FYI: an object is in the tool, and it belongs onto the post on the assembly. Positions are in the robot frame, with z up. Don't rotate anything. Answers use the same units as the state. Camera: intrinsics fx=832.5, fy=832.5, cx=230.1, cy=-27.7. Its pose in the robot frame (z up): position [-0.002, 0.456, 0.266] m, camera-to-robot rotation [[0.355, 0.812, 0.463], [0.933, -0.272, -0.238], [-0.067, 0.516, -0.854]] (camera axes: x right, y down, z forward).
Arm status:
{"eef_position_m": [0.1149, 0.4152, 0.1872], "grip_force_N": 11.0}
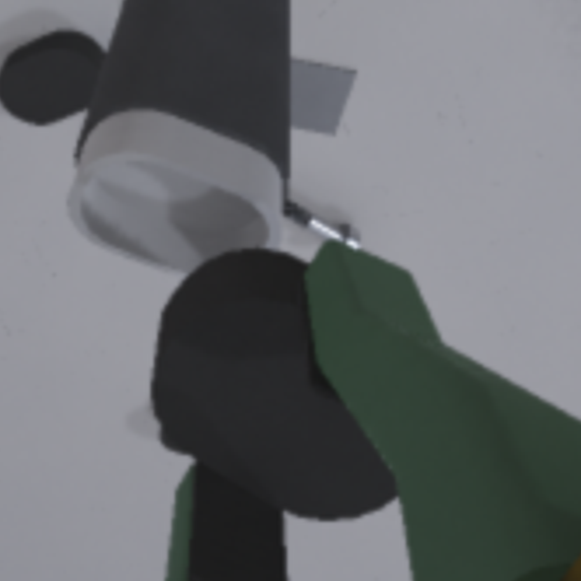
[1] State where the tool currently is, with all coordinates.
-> [0.1149, 0.4152, 0.1872]

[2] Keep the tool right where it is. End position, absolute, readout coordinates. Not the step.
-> [0.1149, 0.4152, 0.1872]
